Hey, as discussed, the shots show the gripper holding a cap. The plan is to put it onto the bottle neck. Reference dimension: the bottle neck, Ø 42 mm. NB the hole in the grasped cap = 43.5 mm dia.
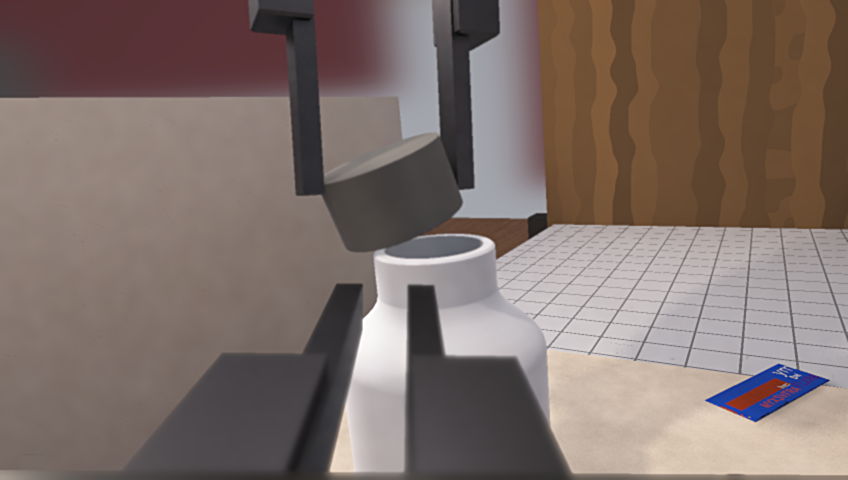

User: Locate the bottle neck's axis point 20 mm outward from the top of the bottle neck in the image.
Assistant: (428, 189)
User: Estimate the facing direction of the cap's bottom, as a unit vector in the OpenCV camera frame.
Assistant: [0.35, 0.88, 0.30]
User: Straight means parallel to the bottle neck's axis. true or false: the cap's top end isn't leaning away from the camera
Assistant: true
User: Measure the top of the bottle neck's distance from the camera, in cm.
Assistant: 18.6 cm
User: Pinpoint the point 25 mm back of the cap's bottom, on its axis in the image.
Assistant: (378, 159)
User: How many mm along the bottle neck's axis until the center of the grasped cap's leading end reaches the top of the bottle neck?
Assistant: 7 mm
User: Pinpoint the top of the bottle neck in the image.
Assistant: (433, 246)
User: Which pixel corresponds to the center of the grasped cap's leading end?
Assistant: (403, 222)
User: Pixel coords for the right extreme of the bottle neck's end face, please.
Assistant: (491, 241)
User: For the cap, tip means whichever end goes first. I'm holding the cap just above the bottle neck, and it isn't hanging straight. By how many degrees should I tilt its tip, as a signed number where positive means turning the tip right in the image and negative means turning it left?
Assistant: -16°
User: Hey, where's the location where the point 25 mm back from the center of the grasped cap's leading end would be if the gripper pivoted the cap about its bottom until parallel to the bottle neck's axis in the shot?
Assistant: (396, 154)
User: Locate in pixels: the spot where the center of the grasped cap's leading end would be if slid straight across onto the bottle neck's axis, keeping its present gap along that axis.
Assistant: (432, 227)
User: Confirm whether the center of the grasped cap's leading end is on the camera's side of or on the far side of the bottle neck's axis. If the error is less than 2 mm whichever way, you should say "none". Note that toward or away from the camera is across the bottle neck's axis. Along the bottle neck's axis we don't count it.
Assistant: Far side
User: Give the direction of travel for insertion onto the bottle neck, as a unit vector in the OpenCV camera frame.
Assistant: [0.09, 0.97, 0.21]
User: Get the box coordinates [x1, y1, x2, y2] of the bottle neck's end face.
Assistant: [376, 234, 492, 261]
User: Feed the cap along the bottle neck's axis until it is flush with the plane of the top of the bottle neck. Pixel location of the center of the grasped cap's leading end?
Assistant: (405, 241)
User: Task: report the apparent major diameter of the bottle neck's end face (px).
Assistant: 116 px
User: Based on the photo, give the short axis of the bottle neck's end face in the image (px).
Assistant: 26 px
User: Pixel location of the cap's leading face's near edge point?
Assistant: (405, 242)
